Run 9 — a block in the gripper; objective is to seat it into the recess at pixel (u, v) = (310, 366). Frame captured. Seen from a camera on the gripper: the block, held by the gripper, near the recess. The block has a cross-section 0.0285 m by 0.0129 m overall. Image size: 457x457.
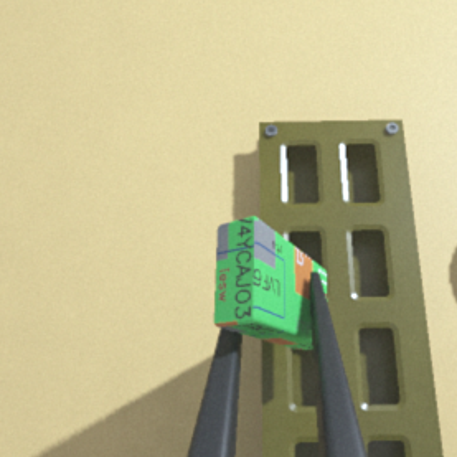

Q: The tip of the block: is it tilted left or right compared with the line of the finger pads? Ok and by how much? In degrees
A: right, 28 deg
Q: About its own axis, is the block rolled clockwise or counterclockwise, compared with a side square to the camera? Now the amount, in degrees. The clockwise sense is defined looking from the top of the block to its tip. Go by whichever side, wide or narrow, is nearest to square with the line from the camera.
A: counterclockwise, 31 deg
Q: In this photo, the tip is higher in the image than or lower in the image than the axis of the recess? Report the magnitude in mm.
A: higher, 19 mm
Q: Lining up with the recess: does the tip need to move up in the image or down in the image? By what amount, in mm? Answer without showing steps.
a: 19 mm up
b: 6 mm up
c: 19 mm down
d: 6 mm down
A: c
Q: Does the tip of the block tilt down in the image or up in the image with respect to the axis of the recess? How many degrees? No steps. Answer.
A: up, 1 deg
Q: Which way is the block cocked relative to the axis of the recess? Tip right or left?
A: right
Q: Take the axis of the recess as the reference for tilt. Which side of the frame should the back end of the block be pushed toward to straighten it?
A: Right
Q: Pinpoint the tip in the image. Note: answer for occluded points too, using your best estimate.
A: (311, 309)
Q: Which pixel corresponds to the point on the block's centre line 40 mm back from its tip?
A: (253, 279)
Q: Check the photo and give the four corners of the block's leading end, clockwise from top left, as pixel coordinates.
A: (296, 275), (325, 271), (327, 346), (297, 348)
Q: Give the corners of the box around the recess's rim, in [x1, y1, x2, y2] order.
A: [291, 328, 330, 407]
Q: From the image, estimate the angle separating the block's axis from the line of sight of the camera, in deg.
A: 26 deg
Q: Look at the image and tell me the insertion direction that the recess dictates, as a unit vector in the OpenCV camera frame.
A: [0.00, 0.27, 0.96]
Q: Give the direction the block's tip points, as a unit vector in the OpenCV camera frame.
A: [0.47, 0.23, 0.85]
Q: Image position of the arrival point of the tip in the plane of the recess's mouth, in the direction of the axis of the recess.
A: (308, 318)
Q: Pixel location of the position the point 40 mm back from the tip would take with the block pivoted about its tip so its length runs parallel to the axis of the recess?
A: (323, 272)
